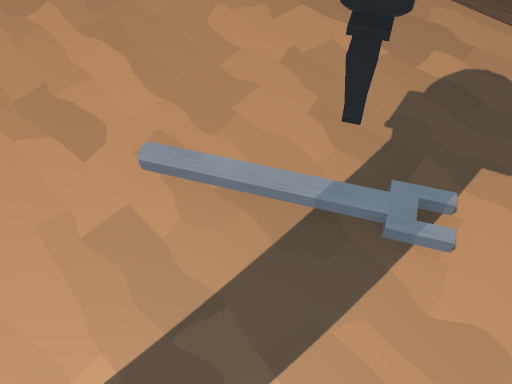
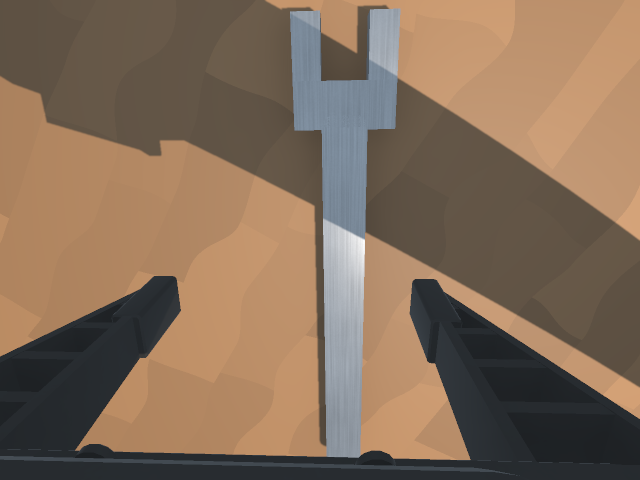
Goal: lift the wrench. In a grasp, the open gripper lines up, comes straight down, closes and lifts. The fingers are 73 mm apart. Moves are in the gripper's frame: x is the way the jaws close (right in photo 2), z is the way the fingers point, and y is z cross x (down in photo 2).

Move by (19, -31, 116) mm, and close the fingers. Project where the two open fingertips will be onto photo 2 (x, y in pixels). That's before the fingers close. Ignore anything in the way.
(281, 153) and (409, 153)

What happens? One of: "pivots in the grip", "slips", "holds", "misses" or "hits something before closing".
pivots in the grip
